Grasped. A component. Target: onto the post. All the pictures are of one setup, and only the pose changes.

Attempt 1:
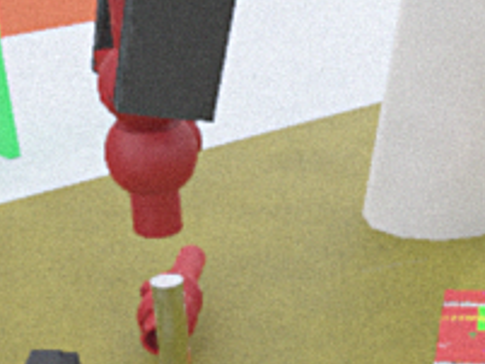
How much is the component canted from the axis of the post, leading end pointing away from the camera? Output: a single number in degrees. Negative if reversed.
+4

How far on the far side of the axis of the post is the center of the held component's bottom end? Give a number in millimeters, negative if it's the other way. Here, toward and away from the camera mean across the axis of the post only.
+1.2

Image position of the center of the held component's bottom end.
(158, 229)

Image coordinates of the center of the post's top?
(166, 280)

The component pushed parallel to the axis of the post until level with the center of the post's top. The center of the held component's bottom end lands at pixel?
(164, 278)

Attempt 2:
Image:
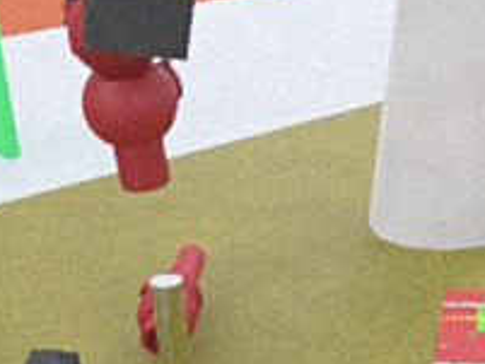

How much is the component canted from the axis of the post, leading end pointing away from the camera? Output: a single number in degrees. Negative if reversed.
+4

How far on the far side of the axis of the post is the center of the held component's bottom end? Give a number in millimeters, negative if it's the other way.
-0.1

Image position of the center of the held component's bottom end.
(146, 183)

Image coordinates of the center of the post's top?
(166, 280)

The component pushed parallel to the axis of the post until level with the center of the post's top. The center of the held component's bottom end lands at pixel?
(158, 281)

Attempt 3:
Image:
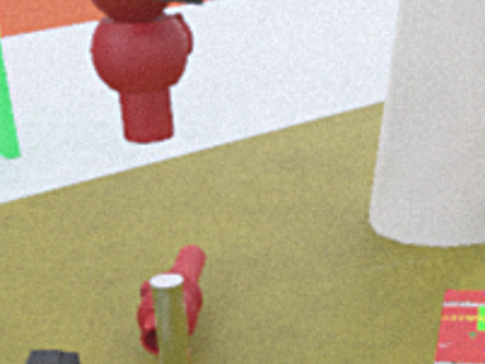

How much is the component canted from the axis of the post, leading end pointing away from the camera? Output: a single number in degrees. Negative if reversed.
0

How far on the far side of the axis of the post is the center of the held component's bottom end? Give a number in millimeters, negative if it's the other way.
0.0

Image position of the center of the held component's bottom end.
(149, 137)

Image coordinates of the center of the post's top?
(166, 280)

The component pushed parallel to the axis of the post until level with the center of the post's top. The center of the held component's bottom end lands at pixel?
(166, 280)

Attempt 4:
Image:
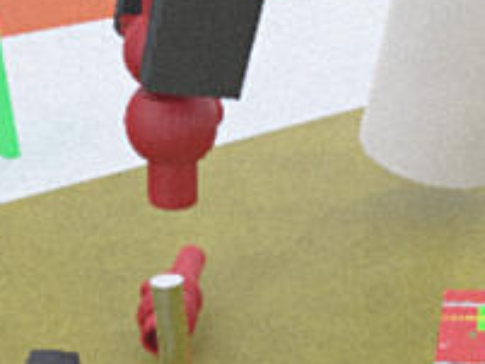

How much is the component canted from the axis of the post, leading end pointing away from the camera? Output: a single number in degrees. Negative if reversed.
+5

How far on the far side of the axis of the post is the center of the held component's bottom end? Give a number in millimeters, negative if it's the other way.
+1.0

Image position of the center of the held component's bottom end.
(173, 200)

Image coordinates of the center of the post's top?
(166, 280)

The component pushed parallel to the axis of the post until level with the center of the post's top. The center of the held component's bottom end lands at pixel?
(181, 277)

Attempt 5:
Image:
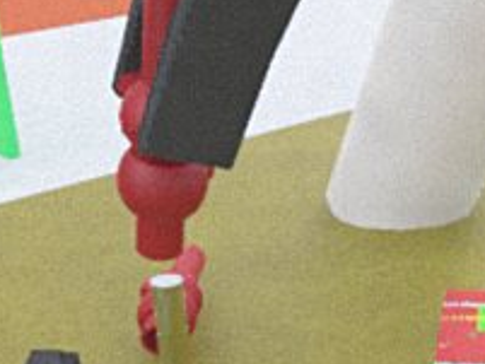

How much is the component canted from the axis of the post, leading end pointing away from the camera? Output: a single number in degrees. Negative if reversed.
+12

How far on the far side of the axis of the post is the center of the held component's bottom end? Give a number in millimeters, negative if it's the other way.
+5.4

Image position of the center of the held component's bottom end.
(159, 248)

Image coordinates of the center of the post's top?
(166, 280)

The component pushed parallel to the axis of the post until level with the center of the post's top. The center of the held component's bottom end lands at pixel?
(162, 272)

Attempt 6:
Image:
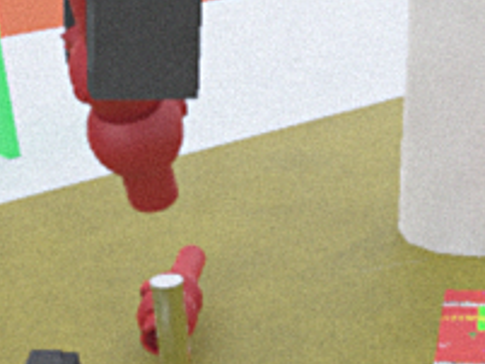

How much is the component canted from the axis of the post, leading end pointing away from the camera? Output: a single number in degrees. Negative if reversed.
+21

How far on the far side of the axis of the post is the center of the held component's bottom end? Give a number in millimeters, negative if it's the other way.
-2.5

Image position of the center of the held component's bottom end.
(154, 197)

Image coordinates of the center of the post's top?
(166, 280)

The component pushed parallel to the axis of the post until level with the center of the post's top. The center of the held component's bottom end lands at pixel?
(164, 284)

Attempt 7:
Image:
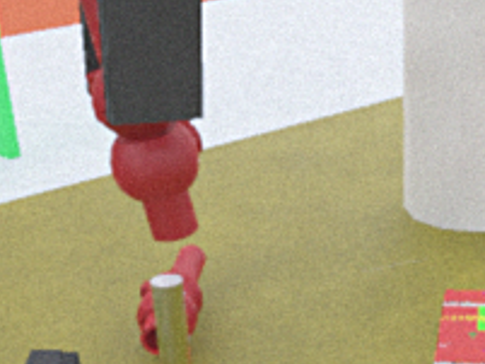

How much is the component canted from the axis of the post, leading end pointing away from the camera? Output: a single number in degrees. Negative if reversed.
+2

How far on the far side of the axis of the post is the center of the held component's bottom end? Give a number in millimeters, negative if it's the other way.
+10.7

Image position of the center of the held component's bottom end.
(176, 232)

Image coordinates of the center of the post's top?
(166, 280)

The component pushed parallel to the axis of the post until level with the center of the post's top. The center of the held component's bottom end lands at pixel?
(179, 263)

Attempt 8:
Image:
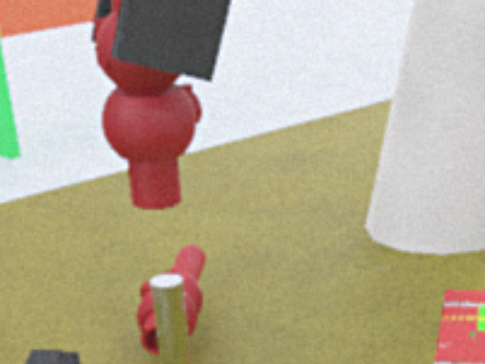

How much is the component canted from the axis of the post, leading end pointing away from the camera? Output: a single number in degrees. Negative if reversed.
0

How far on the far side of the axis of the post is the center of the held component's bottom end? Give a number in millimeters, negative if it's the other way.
+0.2

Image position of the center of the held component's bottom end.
(156, 202)

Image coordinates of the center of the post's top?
(166, 280)

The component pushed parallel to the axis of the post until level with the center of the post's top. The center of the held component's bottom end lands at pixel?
(165, 280)
